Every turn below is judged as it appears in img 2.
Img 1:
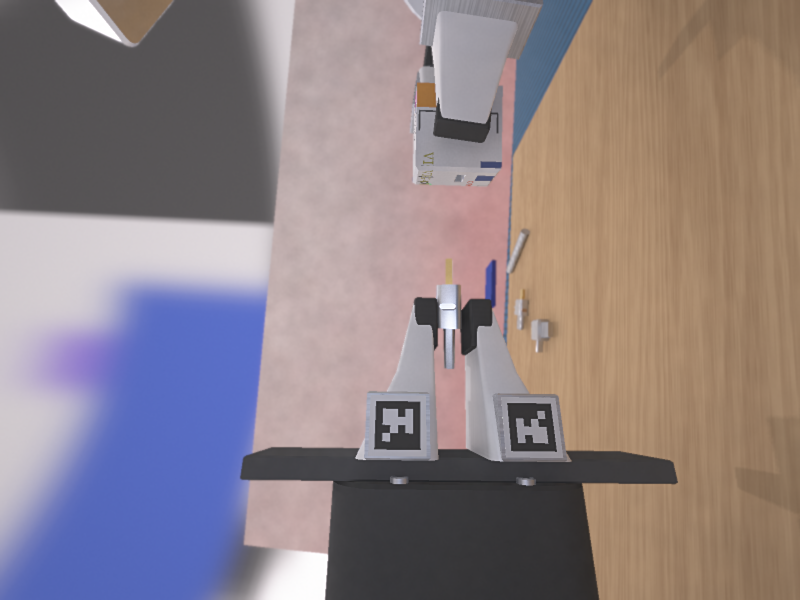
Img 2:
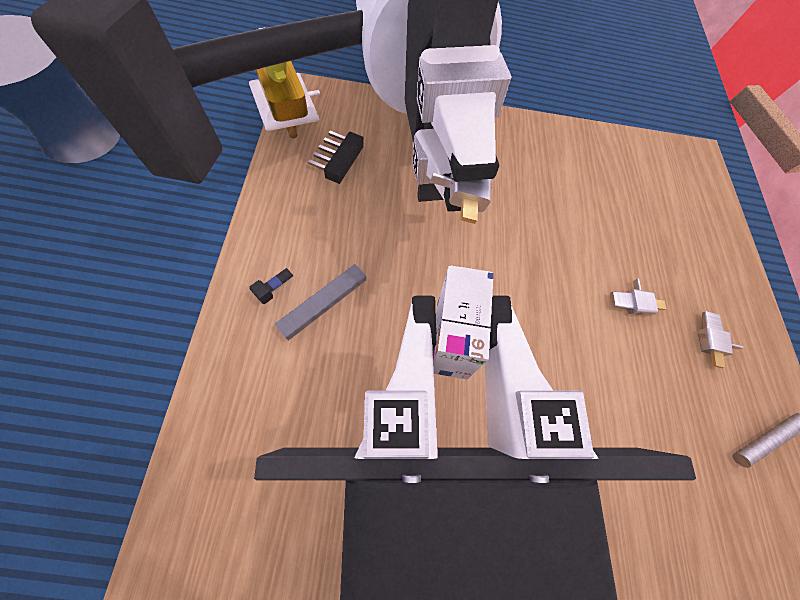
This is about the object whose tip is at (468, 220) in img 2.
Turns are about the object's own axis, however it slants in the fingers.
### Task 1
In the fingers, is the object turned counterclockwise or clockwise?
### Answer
clockwise
